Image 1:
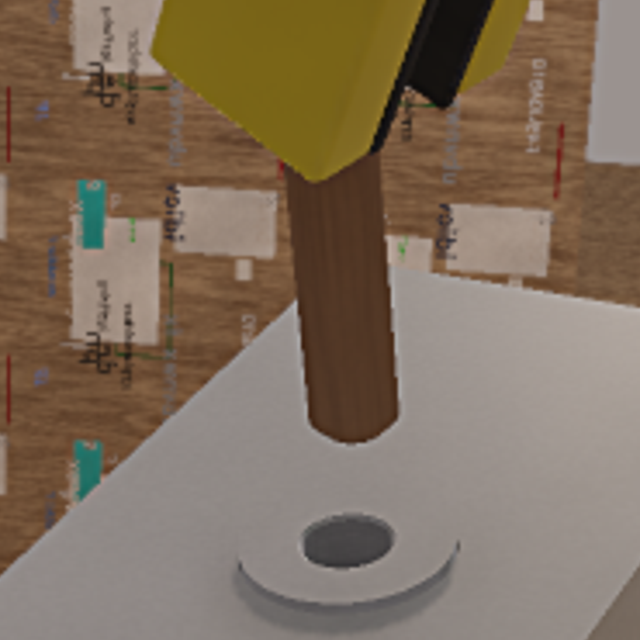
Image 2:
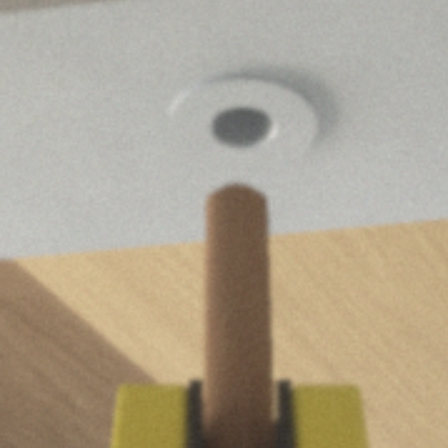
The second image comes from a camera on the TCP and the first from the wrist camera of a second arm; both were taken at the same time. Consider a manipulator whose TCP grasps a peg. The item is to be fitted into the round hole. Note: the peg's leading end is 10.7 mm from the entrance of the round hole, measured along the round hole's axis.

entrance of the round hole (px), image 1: [346, 540]
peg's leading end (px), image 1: [355, 428]
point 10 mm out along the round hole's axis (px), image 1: [337, 436]
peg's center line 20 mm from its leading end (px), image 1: [335, 199]
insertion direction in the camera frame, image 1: [0.08, 0.83, 0.56]
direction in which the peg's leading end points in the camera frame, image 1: [0.08, 0.82, 0.56]
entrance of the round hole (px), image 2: [242, 128]
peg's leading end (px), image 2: [236, 195]
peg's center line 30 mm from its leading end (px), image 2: [239, 438]
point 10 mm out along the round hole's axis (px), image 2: [243, 196]
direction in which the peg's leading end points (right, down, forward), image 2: [-0.01, -0.82, 0.57]
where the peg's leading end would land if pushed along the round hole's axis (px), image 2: [236, 122]
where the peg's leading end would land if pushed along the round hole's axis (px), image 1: [364, 540]
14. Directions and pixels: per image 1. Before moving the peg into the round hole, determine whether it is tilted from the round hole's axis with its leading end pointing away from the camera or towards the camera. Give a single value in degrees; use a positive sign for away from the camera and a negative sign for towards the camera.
0
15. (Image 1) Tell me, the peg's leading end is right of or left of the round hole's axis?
right
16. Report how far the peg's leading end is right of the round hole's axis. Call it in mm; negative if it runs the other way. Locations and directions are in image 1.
1
